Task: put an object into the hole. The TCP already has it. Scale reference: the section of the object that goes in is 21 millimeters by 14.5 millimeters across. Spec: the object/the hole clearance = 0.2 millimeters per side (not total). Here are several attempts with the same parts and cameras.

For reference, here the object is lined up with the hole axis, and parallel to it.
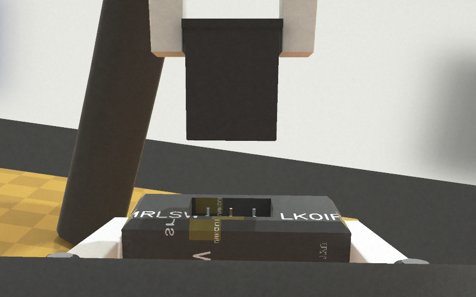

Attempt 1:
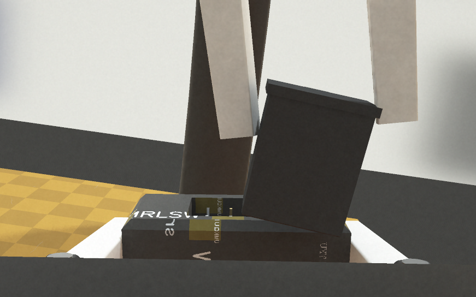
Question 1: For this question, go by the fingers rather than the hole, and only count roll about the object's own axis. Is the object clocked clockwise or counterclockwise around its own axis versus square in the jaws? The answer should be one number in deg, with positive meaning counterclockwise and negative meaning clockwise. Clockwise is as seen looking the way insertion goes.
9
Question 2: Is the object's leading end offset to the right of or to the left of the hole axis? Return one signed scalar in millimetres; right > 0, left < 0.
13.7
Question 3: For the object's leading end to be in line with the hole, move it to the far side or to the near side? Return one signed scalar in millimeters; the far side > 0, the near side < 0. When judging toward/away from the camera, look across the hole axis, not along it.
16.8
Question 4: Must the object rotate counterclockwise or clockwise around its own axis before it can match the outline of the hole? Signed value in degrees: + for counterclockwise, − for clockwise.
2
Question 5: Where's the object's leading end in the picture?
(288, 215)
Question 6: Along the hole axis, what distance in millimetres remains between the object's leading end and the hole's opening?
3.9 mm

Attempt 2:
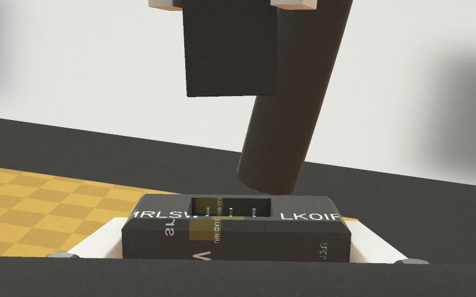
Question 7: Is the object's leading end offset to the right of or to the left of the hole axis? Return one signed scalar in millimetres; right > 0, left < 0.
0.1
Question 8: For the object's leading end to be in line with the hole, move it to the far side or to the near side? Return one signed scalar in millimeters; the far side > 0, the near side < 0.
-2.3
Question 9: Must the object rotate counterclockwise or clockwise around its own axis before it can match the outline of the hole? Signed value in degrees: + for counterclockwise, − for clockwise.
0
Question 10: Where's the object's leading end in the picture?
(232, 90)
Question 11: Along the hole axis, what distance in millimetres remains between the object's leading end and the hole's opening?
29.3 mm

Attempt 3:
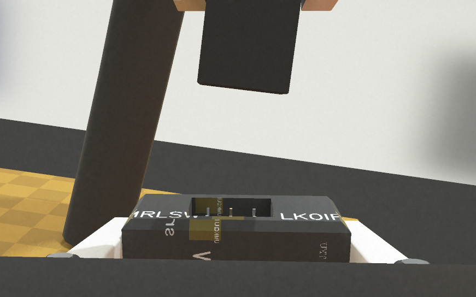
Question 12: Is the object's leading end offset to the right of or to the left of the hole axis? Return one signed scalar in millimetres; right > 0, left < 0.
2.3
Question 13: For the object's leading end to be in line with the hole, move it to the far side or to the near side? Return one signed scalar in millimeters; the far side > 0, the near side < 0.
0.2
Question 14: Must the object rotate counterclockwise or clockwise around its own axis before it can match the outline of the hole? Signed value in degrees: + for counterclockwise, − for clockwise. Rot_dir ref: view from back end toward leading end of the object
-2
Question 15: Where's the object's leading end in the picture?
(241, 89)
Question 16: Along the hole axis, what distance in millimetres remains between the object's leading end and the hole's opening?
29.9 mm

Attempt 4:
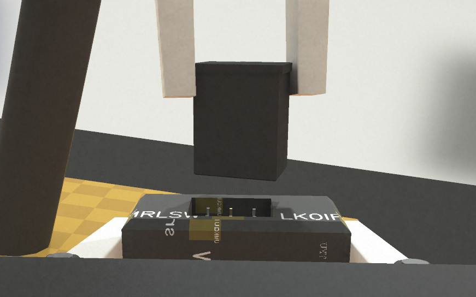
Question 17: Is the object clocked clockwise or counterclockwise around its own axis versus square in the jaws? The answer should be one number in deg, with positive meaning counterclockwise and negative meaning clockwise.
-27
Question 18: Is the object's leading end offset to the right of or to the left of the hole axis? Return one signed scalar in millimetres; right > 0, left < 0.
2.6
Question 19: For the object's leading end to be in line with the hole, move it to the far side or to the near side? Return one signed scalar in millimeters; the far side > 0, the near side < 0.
-4.1
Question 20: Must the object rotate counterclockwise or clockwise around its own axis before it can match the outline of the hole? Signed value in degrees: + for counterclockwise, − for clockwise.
15
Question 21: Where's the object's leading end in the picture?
(241, 171)
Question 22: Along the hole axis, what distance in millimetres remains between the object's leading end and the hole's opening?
8.3 mm
